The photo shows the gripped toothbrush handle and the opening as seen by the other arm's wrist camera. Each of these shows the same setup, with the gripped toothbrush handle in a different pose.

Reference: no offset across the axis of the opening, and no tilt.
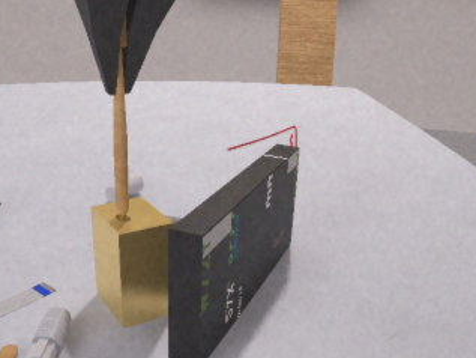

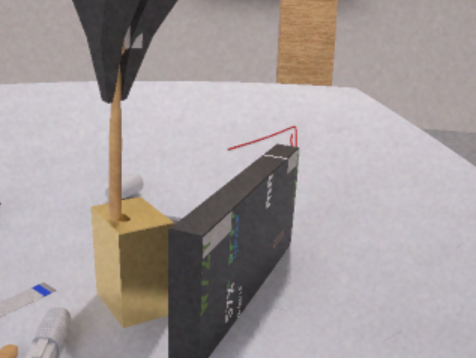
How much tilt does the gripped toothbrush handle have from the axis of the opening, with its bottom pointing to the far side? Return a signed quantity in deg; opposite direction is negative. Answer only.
+1
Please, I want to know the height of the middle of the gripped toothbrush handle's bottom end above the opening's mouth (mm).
0 mm

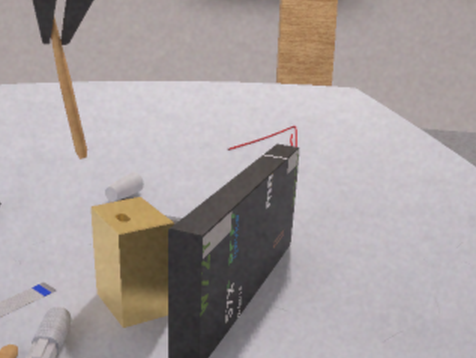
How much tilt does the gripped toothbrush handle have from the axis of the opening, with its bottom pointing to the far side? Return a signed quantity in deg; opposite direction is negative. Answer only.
-13
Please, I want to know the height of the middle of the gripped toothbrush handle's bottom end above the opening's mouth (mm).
31 mm

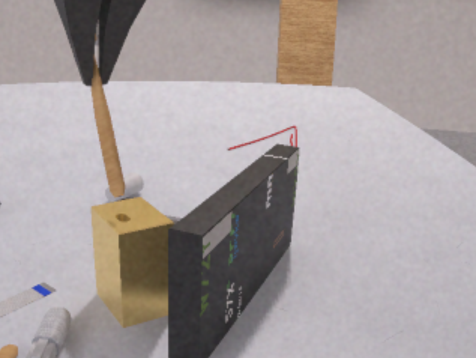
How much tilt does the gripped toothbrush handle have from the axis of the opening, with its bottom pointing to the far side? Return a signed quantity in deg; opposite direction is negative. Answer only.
-28
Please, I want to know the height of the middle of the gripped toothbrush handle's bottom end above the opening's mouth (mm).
12 mm

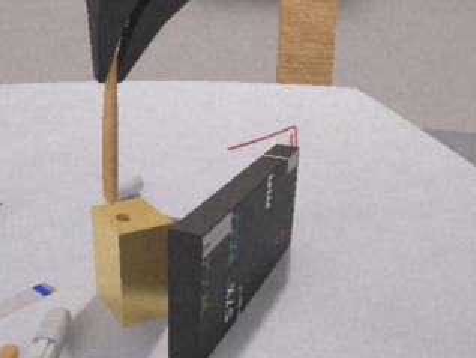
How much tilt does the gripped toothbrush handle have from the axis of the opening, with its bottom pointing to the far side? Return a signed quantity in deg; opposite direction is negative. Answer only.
+7
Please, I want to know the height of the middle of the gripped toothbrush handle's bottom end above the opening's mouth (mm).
12 mm
